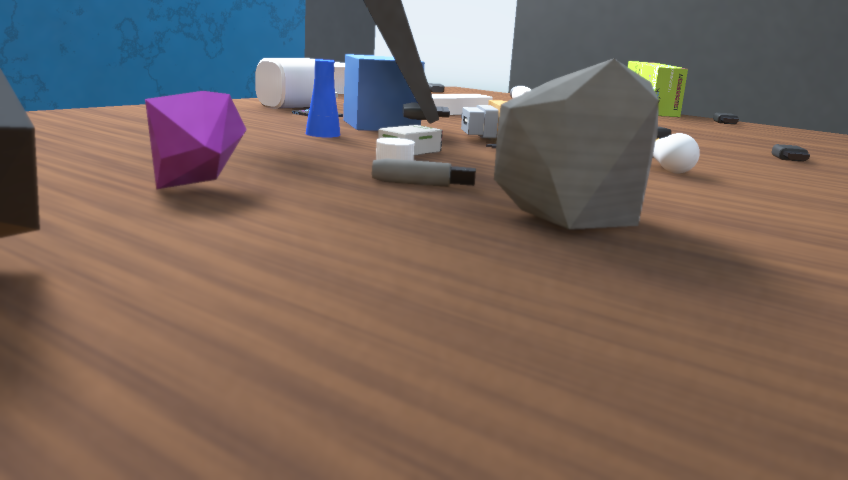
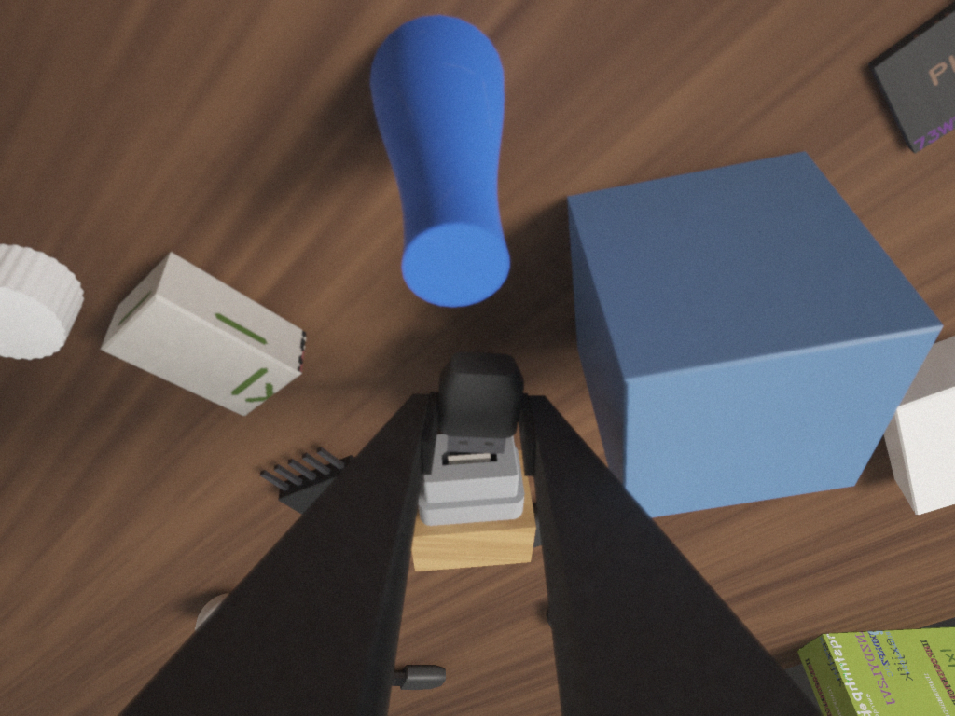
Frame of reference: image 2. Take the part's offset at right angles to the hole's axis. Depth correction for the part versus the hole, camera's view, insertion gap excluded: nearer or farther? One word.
farther
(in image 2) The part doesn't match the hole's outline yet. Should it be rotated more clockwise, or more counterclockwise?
It should be rotated more counterclockwise.
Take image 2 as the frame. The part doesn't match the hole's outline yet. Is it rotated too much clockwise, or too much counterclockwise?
It's rotated too much clockwise.
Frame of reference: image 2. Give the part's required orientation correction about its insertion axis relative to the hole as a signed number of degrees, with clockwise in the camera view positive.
-5.8°
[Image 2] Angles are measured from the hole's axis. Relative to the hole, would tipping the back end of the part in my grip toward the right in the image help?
No
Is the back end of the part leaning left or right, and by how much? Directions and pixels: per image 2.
Right, 3.0°
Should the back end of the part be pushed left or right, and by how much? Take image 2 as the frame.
Left, 3.0°
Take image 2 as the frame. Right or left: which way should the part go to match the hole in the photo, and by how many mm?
Left, 2 mm
